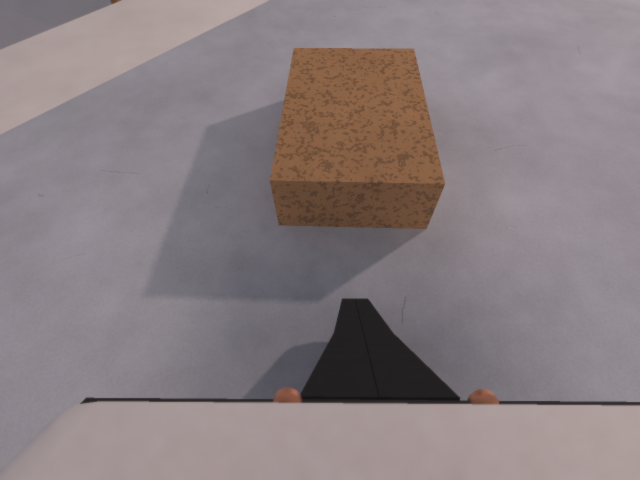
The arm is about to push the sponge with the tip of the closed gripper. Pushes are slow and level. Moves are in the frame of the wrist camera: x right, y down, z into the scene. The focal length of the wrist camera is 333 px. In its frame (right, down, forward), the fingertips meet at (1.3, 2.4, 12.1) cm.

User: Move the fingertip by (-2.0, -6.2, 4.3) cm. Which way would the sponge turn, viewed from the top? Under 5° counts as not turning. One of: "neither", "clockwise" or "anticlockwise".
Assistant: clockwise

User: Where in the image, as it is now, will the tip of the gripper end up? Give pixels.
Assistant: (305, 163)

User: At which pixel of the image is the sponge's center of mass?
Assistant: (352, 128)

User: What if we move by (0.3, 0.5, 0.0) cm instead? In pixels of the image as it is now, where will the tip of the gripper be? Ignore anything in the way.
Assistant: (363, 320)

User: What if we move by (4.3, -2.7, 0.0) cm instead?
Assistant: (472, 232)

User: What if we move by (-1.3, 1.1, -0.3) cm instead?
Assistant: (319, 340)
